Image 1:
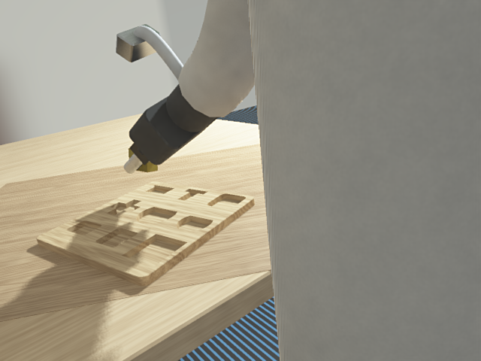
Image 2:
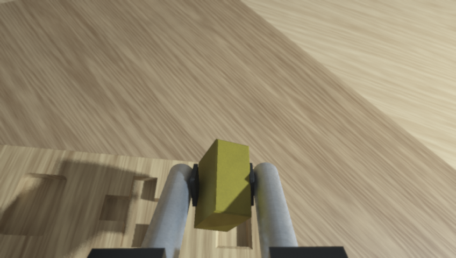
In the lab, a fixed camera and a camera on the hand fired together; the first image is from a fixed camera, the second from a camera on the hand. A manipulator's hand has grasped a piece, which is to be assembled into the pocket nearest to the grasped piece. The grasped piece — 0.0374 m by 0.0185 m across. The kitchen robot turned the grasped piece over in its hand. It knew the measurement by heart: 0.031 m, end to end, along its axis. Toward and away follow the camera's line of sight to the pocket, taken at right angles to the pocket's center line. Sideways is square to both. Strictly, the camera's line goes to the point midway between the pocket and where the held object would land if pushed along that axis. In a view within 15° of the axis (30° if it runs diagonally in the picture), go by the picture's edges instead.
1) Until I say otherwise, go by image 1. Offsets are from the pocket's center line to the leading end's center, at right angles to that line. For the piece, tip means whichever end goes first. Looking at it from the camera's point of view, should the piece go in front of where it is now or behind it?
behind

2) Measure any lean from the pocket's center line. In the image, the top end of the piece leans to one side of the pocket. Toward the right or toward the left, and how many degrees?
Toward the right, 10°

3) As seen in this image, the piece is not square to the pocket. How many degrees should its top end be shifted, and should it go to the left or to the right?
10 degrees, to the left

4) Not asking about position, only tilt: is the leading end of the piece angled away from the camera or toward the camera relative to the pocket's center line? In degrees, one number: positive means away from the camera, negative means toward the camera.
-7
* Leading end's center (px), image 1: [143, 170]
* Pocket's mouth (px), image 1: [158, 189]
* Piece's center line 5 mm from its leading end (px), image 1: [143, 166]
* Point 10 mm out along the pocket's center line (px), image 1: [157, 183]
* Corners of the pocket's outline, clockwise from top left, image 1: [144, 190], [154, 185], [172, 188], [162, 193]
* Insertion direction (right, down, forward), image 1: [0.12, 0.93, 0.35]
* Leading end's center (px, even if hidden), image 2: [211, 196]
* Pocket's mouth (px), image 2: [234, 215]
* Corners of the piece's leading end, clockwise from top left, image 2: [199, 164], [226, 169], [225, 230], [194, 227]
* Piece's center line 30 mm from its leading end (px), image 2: [233, 175]
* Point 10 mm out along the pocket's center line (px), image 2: [237, 210]
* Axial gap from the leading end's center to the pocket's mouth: 37.7 mm
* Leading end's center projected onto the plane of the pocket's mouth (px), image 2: [203, 216]
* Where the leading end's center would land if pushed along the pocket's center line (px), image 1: [149, 195]
